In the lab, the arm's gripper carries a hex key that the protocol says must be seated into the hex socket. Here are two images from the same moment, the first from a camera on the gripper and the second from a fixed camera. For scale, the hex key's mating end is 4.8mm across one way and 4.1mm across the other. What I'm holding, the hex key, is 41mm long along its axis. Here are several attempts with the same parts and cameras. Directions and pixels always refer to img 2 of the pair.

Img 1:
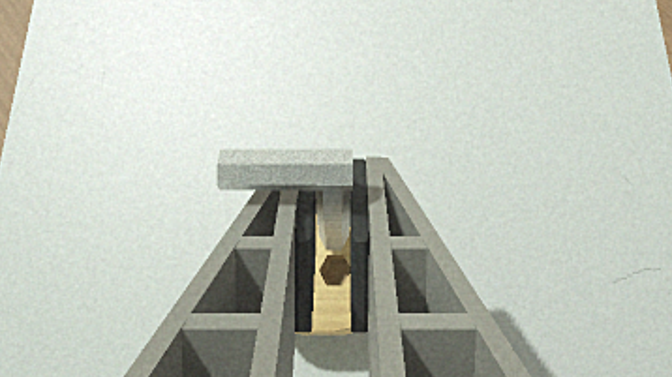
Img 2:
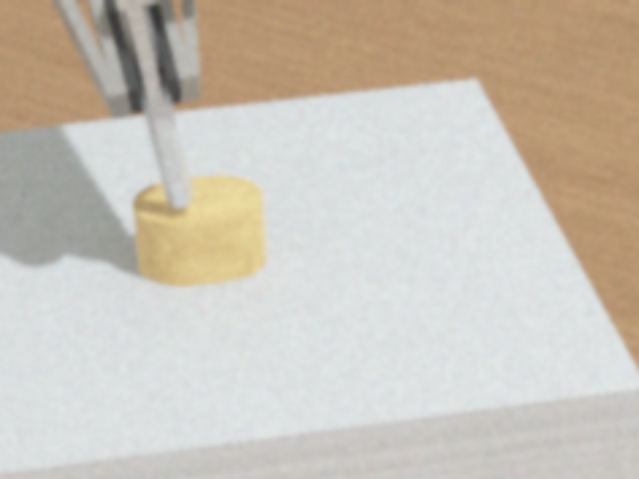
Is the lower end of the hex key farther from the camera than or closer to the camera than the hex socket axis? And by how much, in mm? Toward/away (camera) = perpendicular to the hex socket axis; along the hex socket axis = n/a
5 mm closer

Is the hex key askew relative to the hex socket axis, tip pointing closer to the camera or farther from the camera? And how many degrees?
4° farther

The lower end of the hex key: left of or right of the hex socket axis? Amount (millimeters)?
0 mm

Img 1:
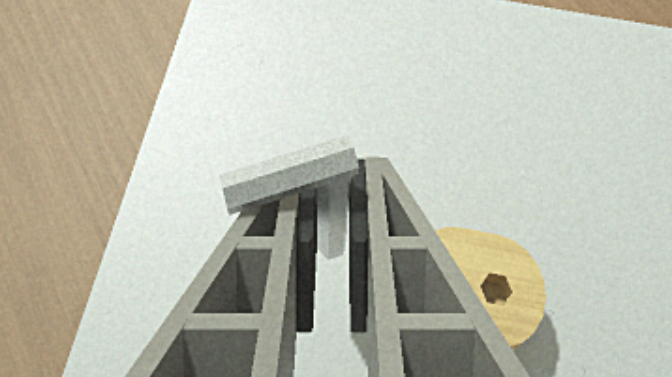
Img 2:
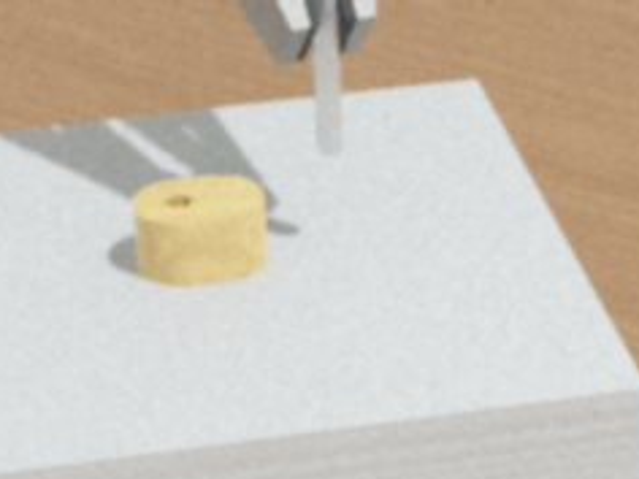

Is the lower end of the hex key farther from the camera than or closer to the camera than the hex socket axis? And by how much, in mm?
3 mm farther

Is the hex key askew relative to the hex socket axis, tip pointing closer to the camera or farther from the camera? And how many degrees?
0°

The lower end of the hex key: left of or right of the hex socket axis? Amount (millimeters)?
26 mm right

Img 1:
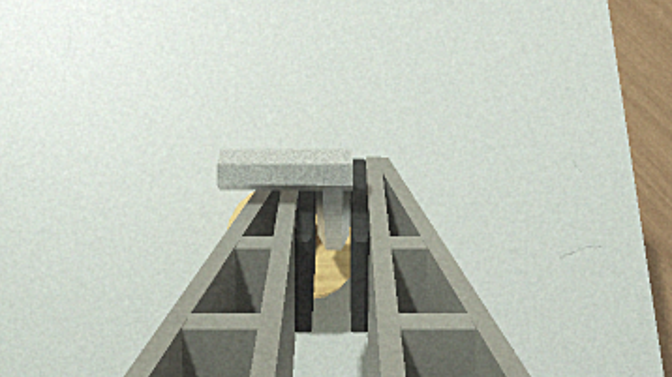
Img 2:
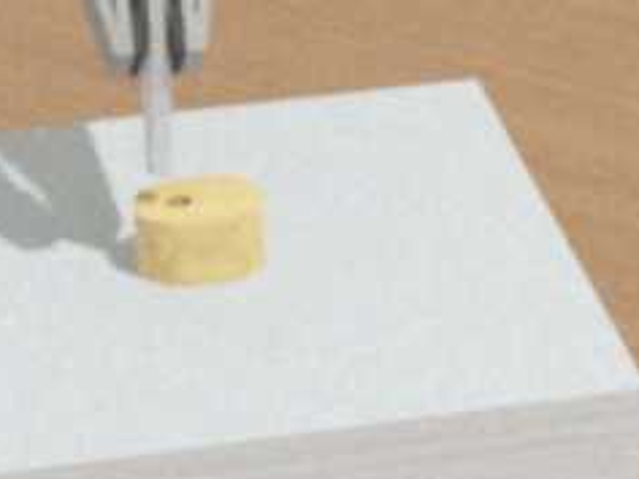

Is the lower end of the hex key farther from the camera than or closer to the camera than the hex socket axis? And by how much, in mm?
0 mm

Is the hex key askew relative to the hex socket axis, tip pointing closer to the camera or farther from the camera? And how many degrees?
5° farther

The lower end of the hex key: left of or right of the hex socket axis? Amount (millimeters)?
3 mm left

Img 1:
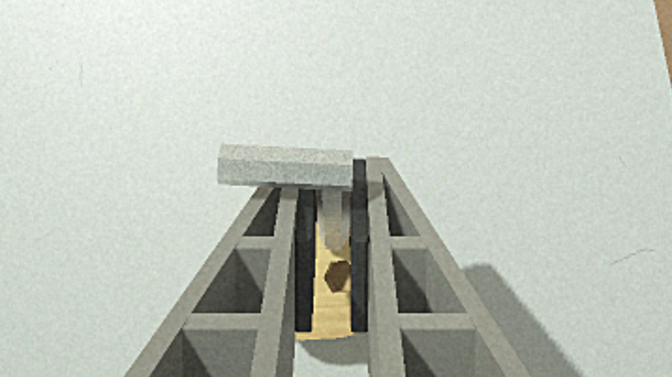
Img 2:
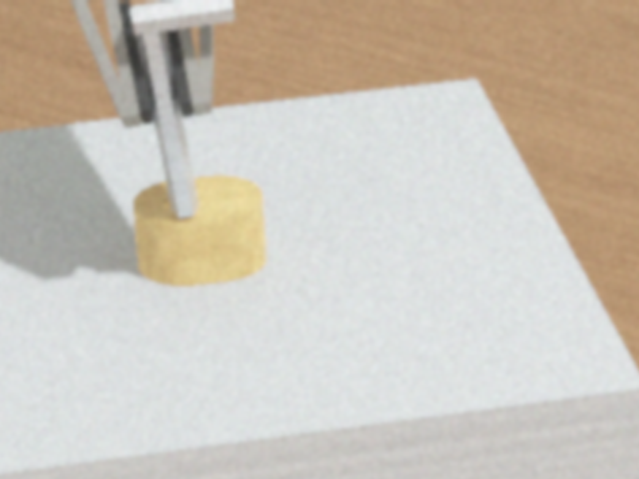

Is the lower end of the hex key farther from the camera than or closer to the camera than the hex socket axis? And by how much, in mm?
6 mm closer

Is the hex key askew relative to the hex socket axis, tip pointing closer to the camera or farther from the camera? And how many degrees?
12° farther

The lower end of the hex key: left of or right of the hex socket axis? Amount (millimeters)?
1 mm right

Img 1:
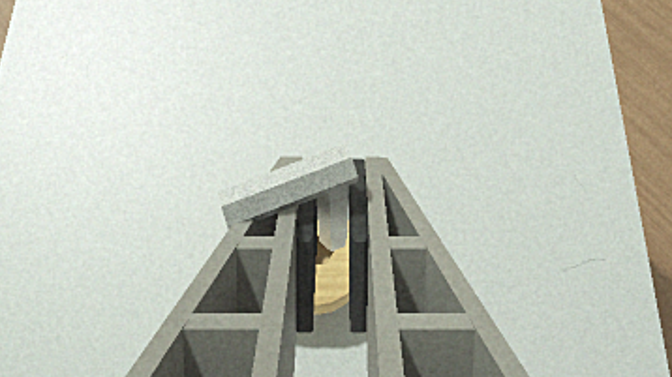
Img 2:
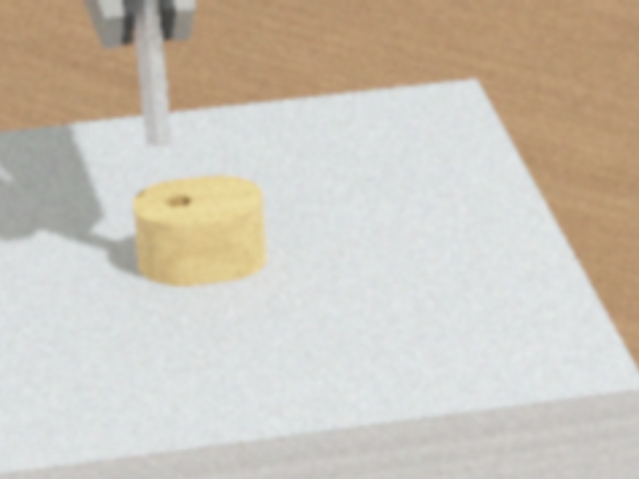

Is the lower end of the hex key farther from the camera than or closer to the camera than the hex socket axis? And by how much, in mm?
0 mm

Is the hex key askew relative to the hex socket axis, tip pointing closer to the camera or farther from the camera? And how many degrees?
0°

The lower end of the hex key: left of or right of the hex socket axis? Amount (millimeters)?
2 mm left
